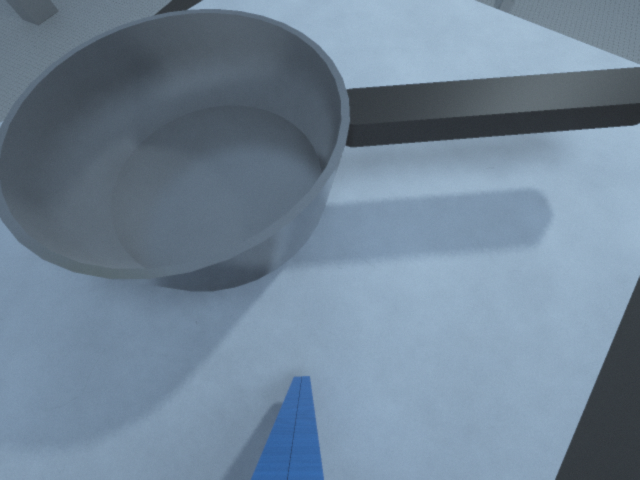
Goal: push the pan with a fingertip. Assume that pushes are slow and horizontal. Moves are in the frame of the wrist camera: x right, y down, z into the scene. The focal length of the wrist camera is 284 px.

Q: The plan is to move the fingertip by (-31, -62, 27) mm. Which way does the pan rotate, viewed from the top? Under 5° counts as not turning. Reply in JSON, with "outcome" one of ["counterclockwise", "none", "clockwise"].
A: {"outcome": "none"}

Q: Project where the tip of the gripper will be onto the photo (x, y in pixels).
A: (246, 239)
